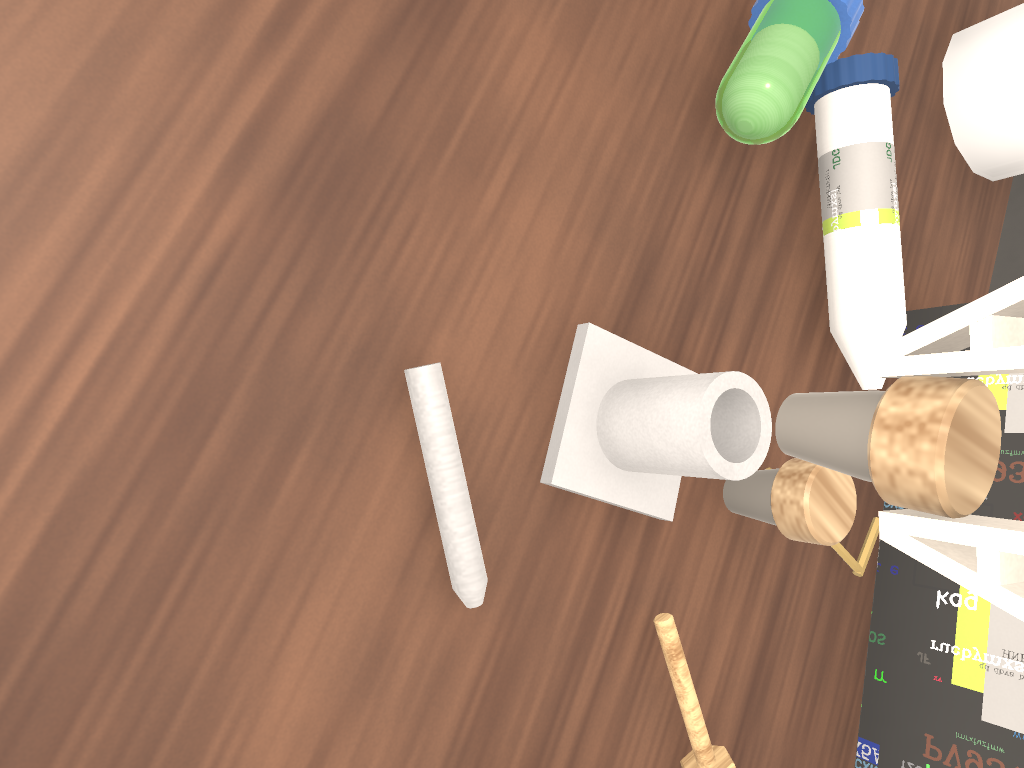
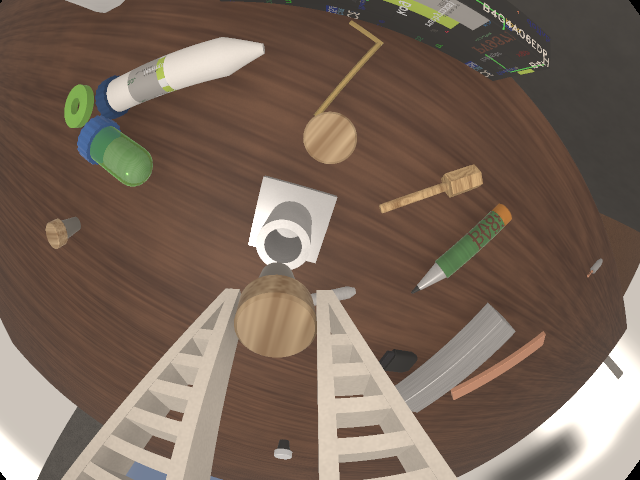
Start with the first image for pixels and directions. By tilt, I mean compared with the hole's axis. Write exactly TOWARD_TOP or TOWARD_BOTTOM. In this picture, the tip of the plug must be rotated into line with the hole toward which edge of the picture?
TOWARD_BOTTOM
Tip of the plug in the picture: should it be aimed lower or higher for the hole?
lower
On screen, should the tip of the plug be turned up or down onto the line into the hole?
down
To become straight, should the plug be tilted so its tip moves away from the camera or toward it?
It should be tilted so its tip moves away from the camera.
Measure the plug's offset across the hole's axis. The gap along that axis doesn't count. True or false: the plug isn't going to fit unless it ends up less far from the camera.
False
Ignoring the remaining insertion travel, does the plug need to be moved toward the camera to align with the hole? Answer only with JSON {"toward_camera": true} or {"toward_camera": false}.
{"toward_camera": false}
